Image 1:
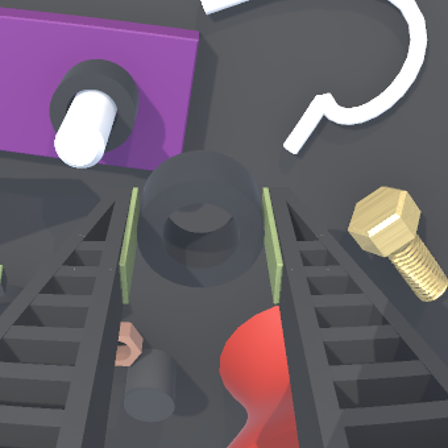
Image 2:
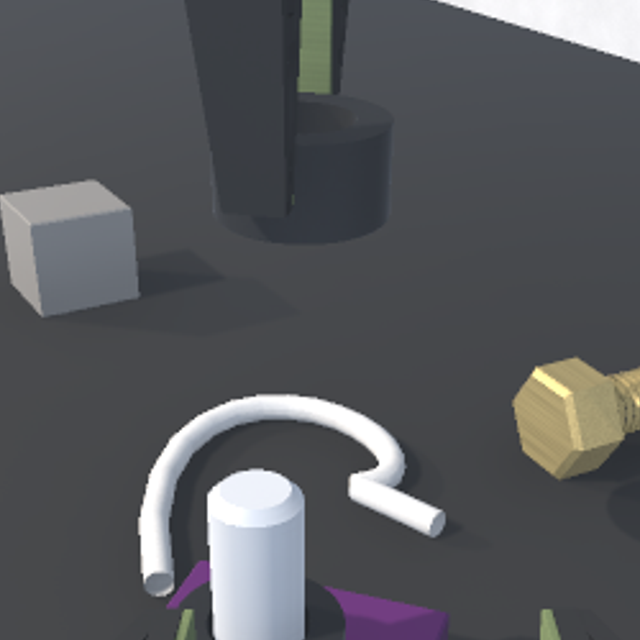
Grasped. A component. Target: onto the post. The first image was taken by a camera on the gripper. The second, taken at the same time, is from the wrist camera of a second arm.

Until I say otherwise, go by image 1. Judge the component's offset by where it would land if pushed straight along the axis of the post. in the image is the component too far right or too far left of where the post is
too far right
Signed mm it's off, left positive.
-35.7 mm
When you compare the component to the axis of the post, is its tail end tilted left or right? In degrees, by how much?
0.0 deg
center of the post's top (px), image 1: [78, 148]
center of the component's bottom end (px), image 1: [200, 202]
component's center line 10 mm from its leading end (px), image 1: [200, 223]
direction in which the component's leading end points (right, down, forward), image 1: [0.00, -0.41, 0.91]
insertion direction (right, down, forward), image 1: [0.00, -0.41, 0.91]
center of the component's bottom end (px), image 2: [301, 212]
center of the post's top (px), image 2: [255, 489]
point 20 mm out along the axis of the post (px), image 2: [252, 376]
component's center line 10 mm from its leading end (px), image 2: [301, 152]
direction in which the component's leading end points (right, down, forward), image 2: [-0.03, 0.82, 0.57]
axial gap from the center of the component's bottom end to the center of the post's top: 32.1 mm
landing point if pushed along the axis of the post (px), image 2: [301, 382]
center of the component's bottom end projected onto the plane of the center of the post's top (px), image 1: [200, 148]
